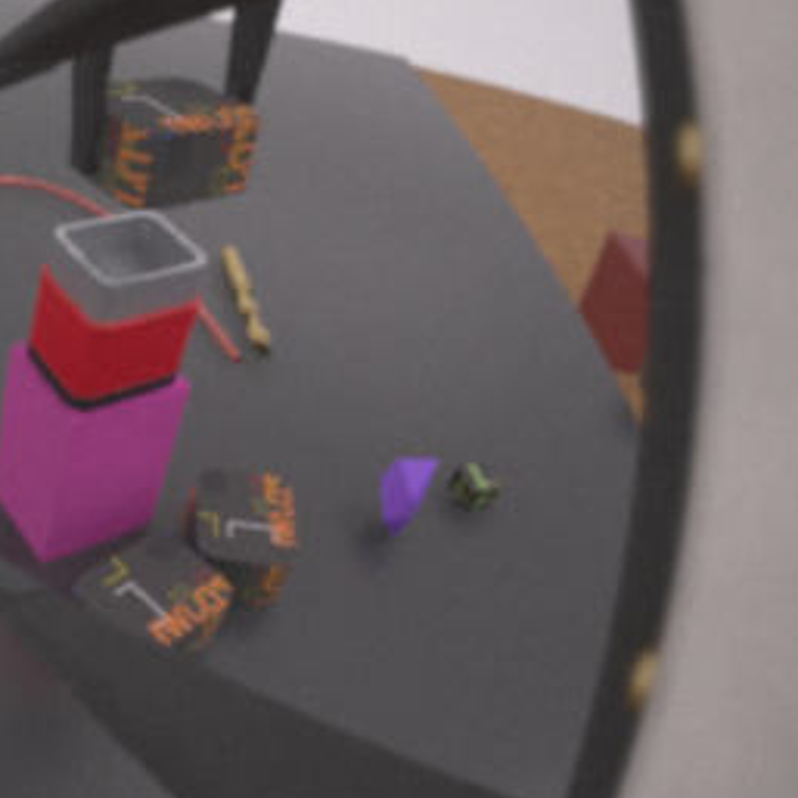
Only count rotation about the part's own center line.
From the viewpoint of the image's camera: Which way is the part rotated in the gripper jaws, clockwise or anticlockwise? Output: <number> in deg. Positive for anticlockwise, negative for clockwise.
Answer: 4
